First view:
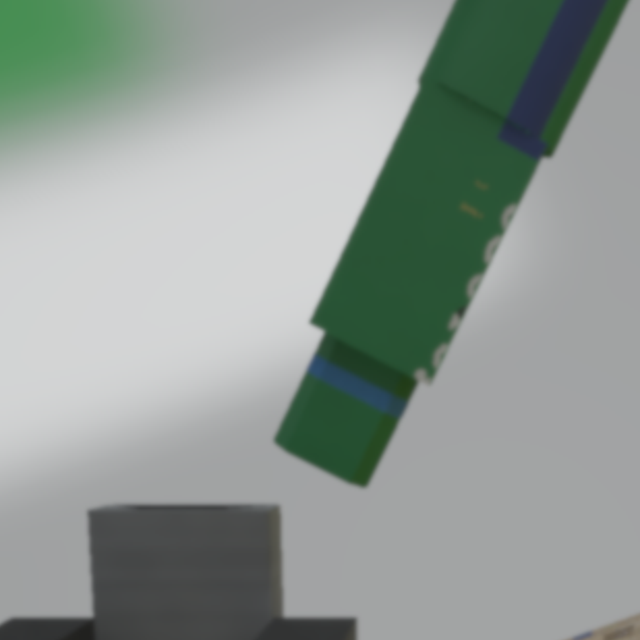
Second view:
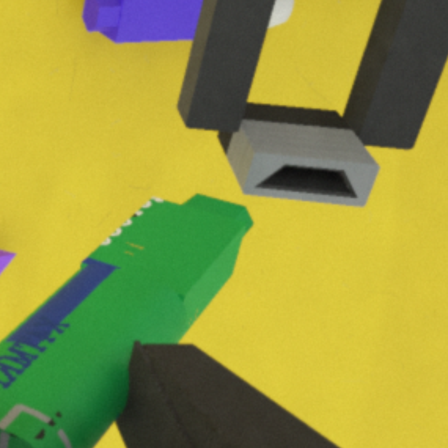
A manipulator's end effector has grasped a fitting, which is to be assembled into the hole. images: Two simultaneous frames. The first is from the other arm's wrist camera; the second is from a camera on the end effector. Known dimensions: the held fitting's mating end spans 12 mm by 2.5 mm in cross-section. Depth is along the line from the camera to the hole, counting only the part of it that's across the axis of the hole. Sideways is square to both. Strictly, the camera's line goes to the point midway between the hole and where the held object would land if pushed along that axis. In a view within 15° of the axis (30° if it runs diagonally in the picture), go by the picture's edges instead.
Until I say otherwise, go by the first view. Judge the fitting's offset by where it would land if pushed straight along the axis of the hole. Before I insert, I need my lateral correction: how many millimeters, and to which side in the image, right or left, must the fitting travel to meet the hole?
14 mm, left
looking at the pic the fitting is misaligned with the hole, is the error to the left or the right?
to the right
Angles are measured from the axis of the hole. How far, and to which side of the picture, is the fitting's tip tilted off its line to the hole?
26° to the left
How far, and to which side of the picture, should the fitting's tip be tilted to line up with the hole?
26° to the right
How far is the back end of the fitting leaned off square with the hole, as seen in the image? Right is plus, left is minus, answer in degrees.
26°
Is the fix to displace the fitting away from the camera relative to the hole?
No
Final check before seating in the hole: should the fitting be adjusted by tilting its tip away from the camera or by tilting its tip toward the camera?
It should be adjusted by tilting its tip 7° toward the camera.
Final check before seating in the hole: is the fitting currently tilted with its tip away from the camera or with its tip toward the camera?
It is tilted with its tip 7° away from the camera.
